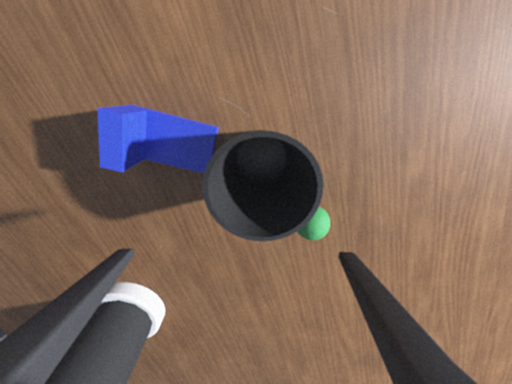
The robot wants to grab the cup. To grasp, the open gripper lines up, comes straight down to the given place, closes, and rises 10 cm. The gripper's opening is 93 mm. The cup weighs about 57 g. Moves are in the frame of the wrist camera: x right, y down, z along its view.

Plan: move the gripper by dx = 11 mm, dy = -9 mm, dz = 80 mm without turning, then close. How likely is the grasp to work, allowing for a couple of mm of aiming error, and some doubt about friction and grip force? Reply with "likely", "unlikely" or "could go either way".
unlikely

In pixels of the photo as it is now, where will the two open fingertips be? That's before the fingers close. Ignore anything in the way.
(201, 213) and (315, 215)

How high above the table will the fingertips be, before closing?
51 mm

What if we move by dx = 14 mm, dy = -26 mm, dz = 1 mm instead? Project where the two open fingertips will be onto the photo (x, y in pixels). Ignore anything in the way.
(165, 195) and (368, 197)

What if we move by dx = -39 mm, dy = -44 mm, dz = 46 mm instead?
(114, 167) and (254, 168)

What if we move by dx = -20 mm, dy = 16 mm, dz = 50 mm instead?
(146, 254) and (282, 256)
